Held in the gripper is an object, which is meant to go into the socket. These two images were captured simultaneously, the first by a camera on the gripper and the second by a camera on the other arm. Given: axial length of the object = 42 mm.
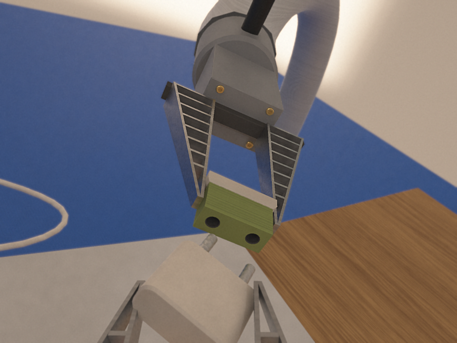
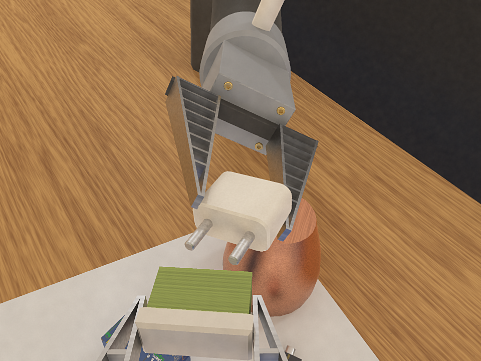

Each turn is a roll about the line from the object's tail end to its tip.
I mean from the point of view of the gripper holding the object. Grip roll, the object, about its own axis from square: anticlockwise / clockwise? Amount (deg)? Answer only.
clockwise, 31.5°
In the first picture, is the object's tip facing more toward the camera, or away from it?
away
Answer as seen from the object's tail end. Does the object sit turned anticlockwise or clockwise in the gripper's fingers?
clockwise
